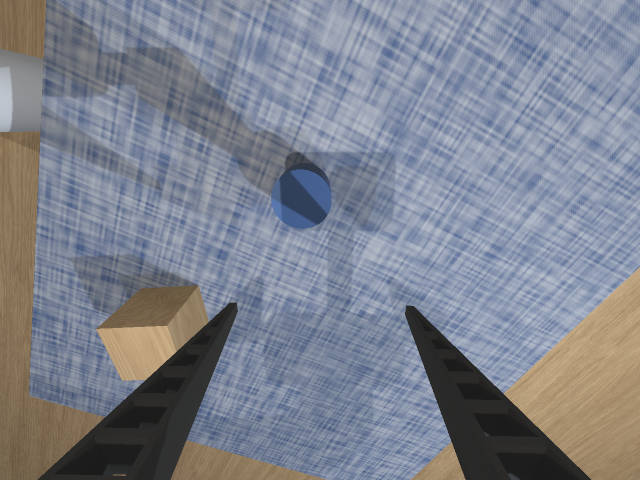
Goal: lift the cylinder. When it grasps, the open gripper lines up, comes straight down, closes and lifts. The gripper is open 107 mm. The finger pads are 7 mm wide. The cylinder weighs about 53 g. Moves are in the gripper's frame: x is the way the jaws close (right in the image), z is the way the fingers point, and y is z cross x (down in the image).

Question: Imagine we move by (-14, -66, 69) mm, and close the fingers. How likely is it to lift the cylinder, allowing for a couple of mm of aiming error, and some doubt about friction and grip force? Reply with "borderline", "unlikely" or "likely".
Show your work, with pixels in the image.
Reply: Open fingertips: (236, 182) and (373, 183)
Their height above the table: 23 mm
Way in: clear.
The fingers overlap it by 14 mm from their tips.
Width at the pads: 43 mm
Once gripped, the pads press on it about 15° from head-on.
Weight: about 53 g
Center of mass: (303, 194), 10 mm horizontally from the middle of where it's gripped
The pads can hold that.
Answer: likely

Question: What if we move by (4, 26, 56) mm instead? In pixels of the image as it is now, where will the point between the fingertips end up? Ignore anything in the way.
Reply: (325, 292)

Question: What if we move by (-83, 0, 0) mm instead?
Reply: (191, 306)
